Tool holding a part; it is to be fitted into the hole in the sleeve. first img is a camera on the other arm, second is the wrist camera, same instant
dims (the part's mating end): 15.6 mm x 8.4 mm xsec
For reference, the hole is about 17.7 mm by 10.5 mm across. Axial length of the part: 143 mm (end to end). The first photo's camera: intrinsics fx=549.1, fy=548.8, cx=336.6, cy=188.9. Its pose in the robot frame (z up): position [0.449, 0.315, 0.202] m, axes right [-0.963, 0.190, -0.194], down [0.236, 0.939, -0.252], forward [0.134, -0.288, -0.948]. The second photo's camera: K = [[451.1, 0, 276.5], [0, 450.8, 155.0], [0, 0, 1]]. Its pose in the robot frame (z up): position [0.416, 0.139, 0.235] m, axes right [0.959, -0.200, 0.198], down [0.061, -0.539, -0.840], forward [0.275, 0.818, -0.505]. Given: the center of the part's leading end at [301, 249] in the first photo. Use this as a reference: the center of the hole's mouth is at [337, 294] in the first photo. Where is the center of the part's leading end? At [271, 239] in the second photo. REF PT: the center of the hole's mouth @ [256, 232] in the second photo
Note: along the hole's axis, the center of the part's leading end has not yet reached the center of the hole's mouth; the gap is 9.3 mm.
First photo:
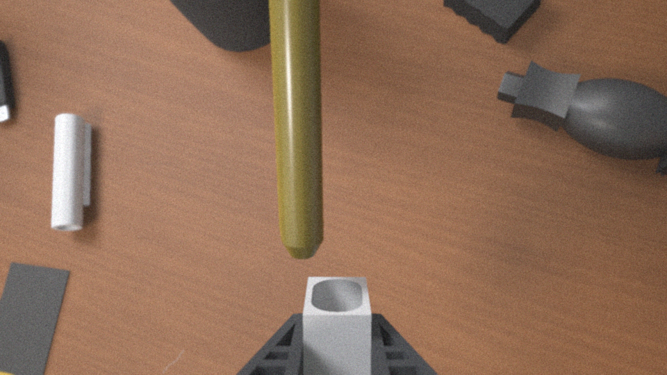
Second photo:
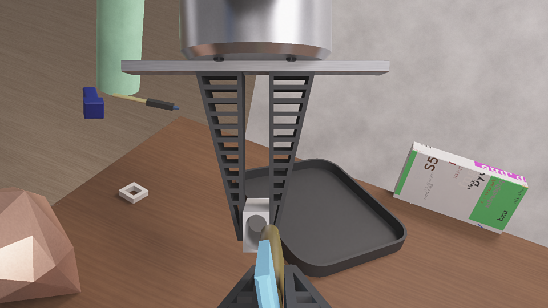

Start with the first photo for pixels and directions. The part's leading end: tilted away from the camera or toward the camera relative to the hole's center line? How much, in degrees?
Away, 7°
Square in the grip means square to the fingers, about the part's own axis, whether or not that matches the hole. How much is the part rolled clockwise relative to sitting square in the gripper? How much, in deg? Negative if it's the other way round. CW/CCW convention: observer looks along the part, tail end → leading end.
-9
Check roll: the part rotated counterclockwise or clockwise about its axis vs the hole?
Counterclockwise
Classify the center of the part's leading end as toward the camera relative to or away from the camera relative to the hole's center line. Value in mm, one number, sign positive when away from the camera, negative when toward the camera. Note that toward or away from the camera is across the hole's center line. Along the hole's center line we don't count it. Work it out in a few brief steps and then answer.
The first photo: leading end at [301, 249], hole at [337, 294]
The second photo: leading end at [271, 239], hole at [256, 232]
Let g be the gap along the axis, d the offset away from the first photo's camera, and s the offset to the right in the first photo
s ≈ -7.3 mm
In the first photo it looks 9.1 mm out along the axis: 0.93 g + 0.38 d + 0.01 s = 9.1
In the second photo it looks 2.6 mm out along the axis: 0.25 g + 0.95 d + 0.16 s = 2.6
Solving: g = 9.2 mm, d = 1.5 mm
Answer: 1.5
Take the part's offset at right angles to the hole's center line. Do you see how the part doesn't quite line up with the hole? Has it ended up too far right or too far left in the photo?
It's ended up too far left.
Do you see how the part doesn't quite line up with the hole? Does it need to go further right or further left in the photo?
It needs to go further right.
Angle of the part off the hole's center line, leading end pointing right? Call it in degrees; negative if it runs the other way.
1
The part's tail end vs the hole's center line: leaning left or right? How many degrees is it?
Left, 1°
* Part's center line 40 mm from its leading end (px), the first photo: [295, 49]
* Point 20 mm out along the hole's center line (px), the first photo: [337, 200]
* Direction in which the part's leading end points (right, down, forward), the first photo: [0.01, 0.95, 0.32]
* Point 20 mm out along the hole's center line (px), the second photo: [254, 243]
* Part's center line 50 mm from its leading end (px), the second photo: [271, 259]
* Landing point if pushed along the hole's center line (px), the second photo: [271, 234]
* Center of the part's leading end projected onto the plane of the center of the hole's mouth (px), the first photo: [302, 292]
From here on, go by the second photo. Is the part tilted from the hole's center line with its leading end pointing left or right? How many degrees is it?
0°
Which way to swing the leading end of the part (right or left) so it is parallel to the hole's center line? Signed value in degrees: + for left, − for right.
0
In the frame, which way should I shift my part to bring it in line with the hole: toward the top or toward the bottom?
top
